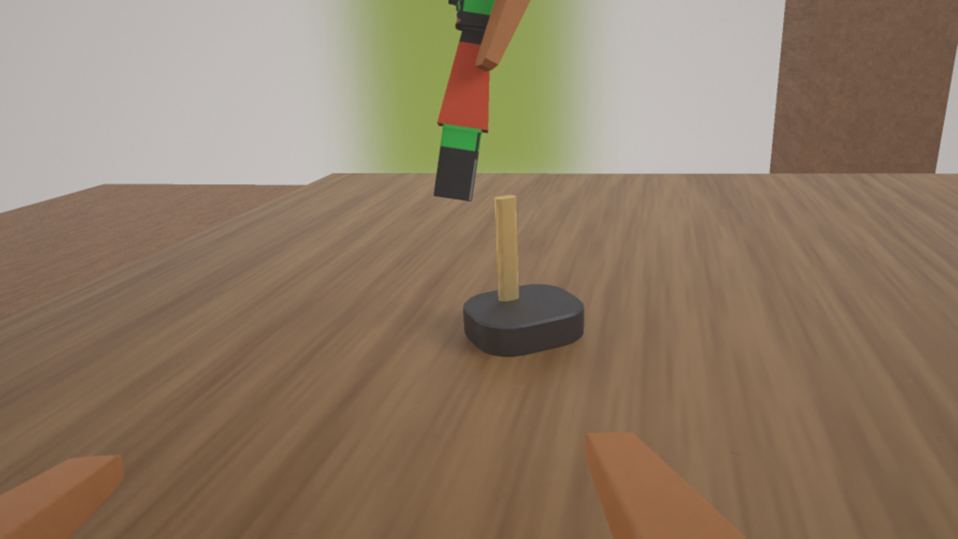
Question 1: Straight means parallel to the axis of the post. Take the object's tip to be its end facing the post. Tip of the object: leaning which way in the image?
Left

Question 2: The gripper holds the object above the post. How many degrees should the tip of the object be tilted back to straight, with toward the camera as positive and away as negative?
-13°

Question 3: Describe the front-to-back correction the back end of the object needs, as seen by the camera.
Leaning toward the camera

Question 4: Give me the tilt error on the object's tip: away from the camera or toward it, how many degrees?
Toward the camera, 13°

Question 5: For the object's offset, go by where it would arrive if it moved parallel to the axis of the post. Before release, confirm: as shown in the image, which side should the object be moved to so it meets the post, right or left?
Right

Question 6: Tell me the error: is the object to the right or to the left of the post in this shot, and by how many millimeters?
To the left, 17 millimeters

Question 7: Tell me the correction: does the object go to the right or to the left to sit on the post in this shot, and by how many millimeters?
To the right, 17 millimeters

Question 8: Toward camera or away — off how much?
11 mm toward the camera.
